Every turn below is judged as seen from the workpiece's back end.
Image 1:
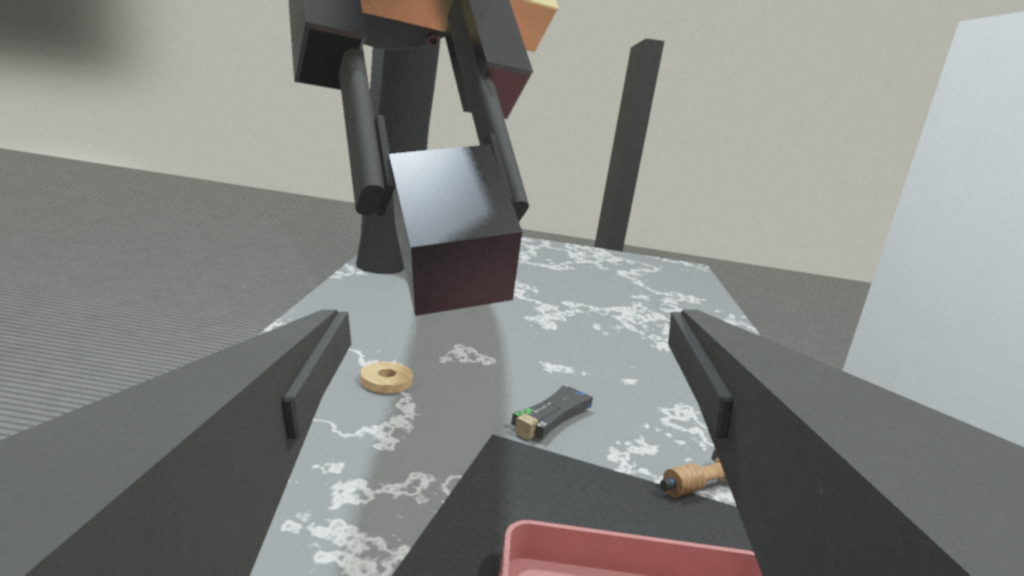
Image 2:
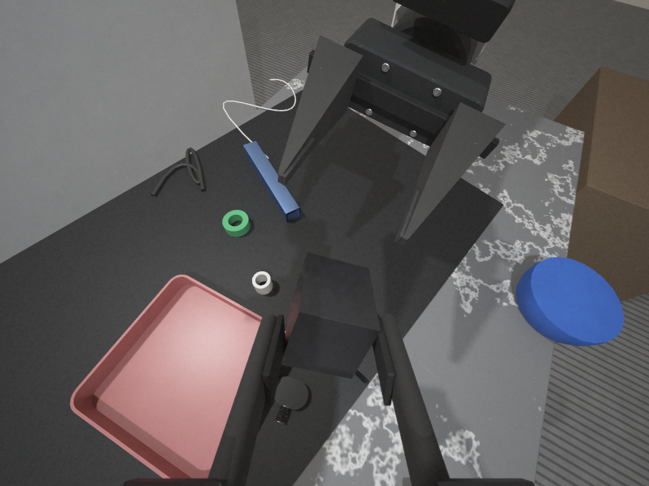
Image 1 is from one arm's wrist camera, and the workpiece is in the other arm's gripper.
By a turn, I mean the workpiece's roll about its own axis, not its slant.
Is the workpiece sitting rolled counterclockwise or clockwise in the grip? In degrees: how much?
17.5° clockwise

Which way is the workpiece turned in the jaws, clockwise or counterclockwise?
Clockwise
